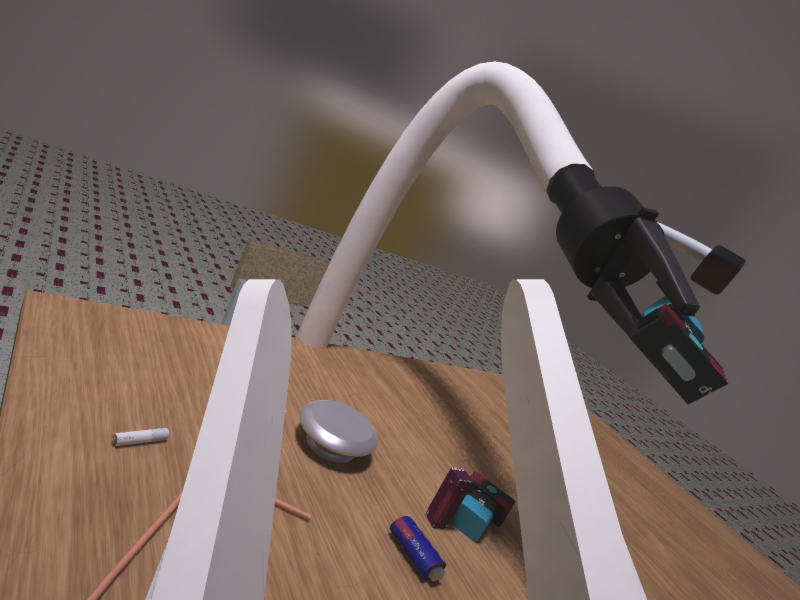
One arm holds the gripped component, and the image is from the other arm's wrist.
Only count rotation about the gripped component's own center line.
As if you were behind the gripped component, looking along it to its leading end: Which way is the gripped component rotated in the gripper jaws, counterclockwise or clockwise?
counterclockwise
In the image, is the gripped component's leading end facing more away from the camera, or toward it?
toward
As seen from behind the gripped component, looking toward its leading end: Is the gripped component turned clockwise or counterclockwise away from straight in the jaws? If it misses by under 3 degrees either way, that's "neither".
counterclockwise
